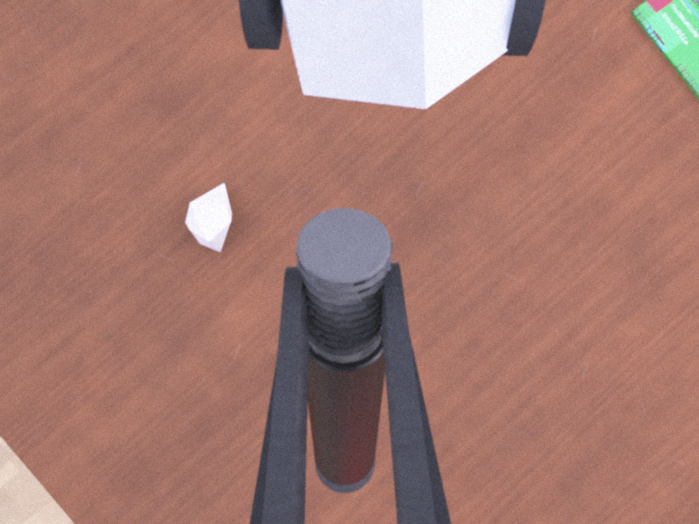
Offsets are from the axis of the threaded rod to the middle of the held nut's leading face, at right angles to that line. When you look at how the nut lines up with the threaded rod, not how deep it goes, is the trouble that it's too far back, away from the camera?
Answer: Yes

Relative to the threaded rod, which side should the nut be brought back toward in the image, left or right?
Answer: Left

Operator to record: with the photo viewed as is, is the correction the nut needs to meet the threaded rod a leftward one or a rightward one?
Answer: Leftward

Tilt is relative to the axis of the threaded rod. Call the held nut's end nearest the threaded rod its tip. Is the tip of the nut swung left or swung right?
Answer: It's swung right.

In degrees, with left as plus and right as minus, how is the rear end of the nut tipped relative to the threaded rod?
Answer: +7°

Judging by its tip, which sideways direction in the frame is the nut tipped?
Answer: Right
